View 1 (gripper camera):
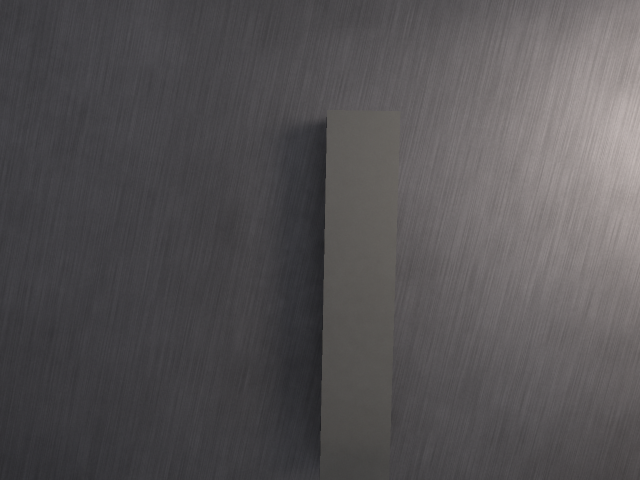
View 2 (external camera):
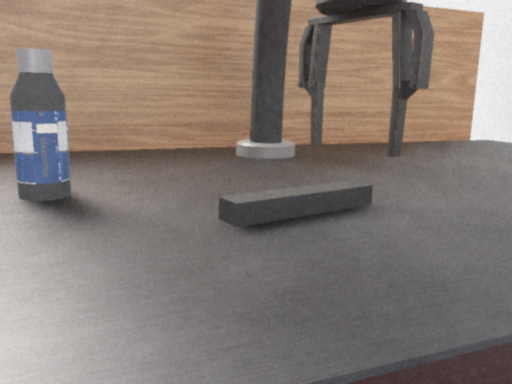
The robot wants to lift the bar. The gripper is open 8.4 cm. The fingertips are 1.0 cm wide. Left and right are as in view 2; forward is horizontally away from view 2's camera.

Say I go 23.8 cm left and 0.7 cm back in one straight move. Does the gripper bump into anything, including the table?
Yes.
